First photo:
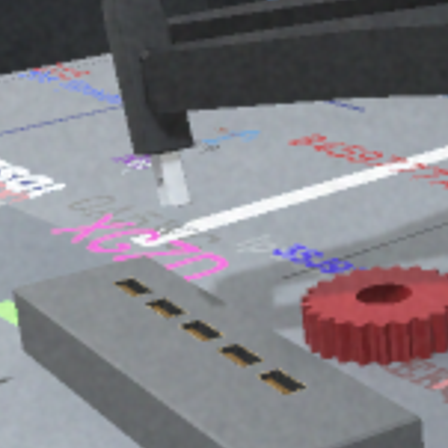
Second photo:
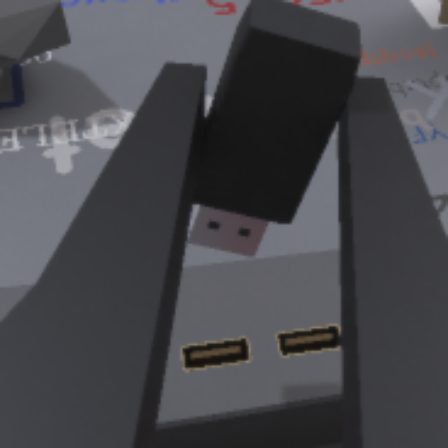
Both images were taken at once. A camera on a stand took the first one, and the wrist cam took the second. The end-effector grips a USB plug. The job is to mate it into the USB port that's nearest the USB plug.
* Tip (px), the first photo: (175, 205)
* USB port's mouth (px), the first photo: (201, 330)
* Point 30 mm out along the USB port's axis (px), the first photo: (185, 206)
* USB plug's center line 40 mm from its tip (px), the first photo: (135, 23)
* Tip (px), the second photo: (221, 241)
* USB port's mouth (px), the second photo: (216, 353)
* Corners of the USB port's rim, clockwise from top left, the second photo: (182, 347), (246, 338), (250, 360), (184, 370)
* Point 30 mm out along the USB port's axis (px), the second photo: (218, 252)
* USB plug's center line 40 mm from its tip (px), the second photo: (292, 60)
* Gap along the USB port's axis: 30.5 mm
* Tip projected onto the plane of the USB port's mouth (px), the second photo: (219, 344)
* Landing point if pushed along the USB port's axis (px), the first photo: (192, 332)
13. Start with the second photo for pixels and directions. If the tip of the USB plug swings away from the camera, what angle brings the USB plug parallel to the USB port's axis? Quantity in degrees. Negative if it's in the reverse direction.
1
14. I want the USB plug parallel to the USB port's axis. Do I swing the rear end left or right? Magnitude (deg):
Left, 14°
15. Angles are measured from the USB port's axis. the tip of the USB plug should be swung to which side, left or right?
right
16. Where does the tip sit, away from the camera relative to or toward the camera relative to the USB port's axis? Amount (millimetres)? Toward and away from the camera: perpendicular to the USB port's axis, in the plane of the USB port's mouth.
Away, 2.0 mm
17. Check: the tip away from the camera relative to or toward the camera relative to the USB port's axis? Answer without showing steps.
Away
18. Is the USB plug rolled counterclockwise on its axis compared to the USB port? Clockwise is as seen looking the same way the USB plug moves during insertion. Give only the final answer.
No
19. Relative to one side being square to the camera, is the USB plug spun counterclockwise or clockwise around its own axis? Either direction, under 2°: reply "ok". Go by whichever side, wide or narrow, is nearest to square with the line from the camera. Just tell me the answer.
Counterclockwise
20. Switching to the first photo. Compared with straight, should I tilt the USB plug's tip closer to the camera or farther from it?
Farther from the camera.
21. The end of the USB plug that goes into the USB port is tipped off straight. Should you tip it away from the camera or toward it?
away
